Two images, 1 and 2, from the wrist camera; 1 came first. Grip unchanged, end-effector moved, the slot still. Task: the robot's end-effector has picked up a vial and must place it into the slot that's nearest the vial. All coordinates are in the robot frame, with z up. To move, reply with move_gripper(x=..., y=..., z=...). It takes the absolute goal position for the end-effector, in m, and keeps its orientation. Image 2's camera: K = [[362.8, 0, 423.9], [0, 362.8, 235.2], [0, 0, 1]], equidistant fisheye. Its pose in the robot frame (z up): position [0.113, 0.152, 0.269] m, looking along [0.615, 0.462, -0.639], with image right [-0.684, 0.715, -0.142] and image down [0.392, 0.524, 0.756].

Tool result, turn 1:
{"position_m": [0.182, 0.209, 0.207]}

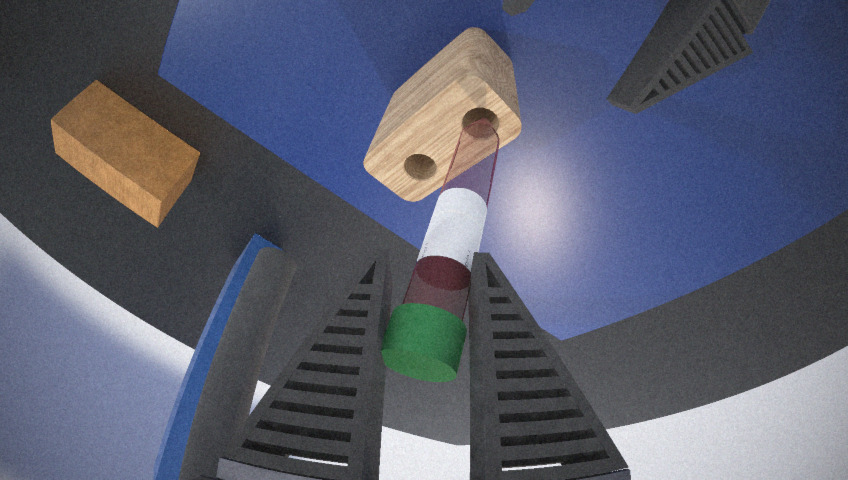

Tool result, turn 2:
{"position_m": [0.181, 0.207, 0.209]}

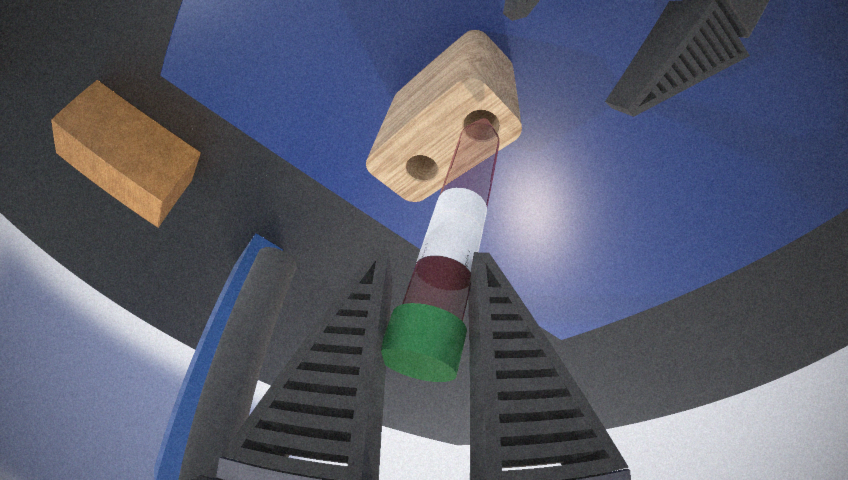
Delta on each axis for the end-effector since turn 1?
[-0.001, -0.002, 0.002]
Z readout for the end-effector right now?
0.209 m
